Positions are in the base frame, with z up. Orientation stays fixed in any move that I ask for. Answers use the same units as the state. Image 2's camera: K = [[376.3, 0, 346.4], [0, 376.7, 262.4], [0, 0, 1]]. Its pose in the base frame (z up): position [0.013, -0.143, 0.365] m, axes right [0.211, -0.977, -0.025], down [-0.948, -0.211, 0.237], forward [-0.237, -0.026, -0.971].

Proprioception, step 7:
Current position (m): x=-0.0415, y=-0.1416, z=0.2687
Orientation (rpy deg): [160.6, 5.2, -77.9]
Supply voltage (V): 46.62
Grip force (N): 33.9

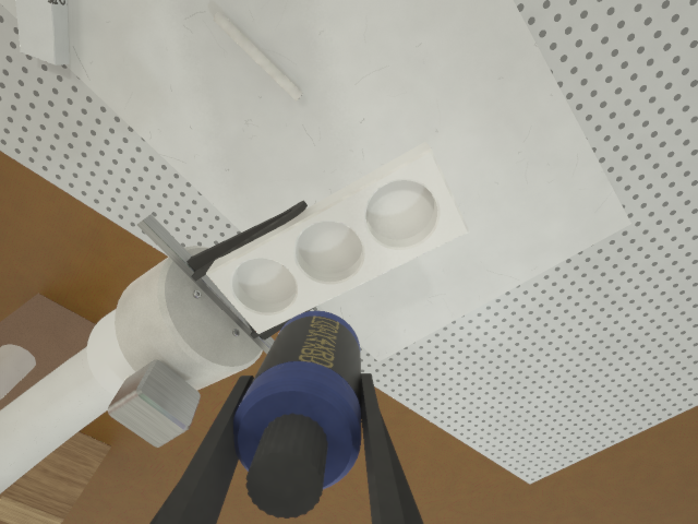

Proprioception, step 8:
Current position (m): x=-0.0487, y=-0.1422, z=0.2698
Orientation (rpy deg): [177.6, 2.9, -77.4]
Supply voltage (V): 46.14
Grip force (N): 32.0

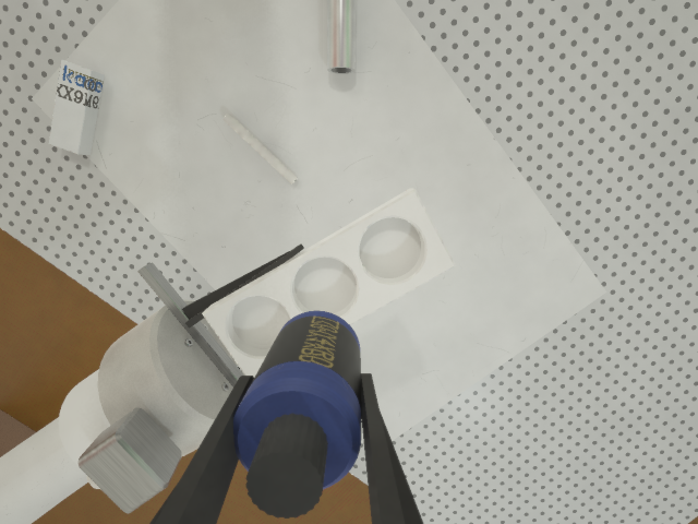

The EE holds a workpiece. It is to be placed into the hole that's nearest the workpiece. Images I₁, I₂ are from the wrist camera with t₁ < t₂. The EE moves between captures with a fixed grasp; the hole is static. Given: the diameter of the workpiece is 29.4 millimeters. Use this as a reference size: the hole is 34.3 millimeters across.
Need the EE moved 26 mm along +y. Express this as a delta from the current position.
x=0.0000, y=0.0260, z=0.0000
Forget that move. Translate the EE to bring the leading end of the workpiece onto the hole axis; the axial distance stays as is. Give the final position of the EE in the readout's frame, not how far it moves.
x=-0.0461, y=-0.1416, z=0.2697
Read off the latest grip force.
32.0 N
